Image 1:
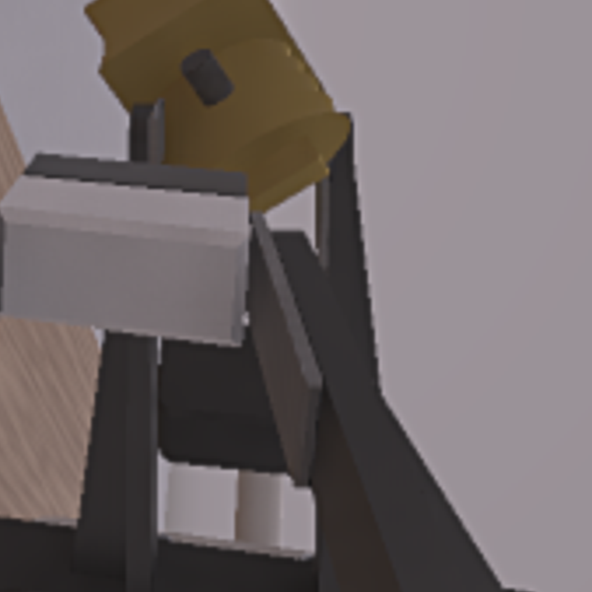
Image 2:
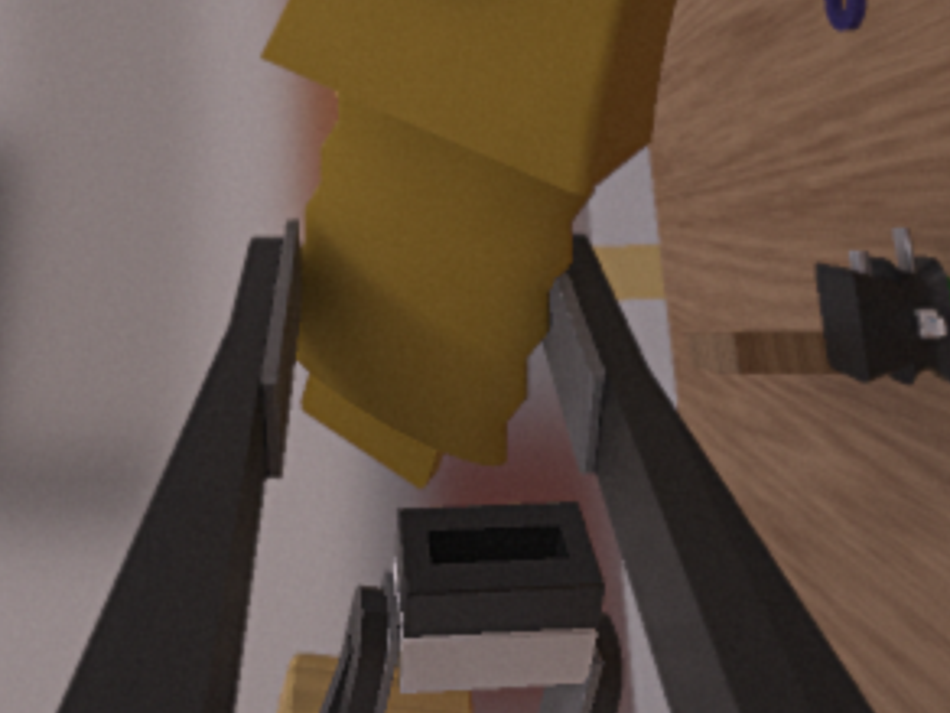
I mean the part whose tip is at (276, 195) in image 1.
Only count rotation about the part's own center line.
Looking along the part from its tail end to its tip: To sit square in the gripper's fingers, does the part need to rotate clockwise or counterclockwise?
counterclockwise
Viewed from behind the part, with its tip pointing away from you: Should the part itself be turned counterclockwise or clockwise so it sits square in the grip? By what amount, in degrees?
31° counterclockwise
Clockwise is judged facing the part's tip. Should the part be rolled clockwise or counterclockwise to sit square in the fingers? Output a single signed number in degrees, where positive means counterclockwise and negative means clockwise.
-31
